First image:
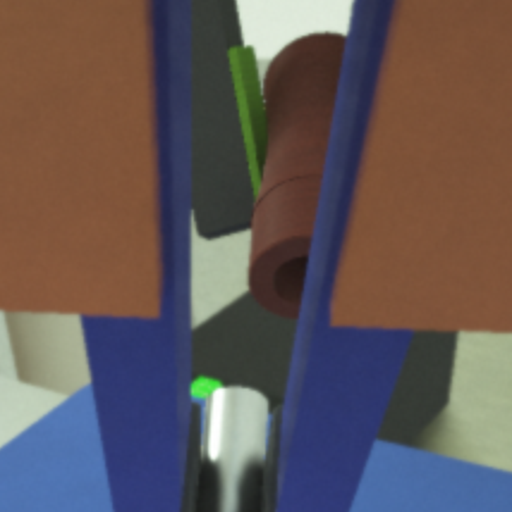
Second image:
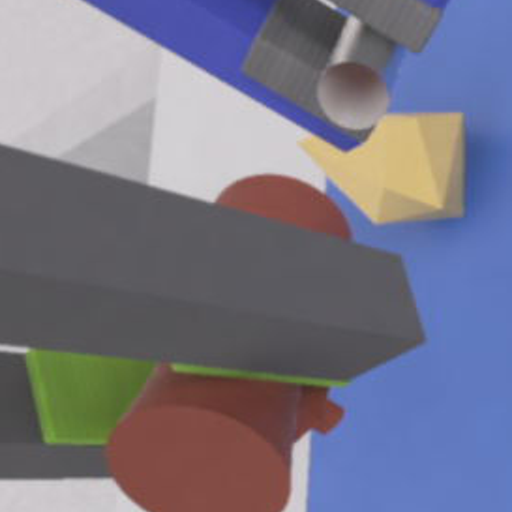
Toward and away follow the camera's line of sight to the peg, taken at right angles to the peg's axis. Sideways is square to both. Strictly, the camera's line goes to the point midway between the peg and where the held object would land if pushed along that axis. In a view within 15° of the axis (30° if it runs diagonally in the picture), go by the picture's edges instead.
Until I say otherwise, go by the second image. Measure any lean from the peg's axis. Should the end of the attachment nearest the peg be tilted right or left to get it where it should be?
right

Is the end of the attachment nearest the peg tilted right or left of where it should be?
left

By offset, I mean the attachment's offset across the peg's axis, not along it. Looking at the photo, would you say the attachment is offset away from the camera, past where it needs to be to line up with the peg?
Yes

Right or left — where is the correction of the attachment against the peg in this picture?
Right

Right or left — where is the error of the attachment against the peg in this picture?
Left

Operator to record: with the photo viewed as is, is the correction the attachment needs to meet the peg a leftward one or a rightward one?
Rightward
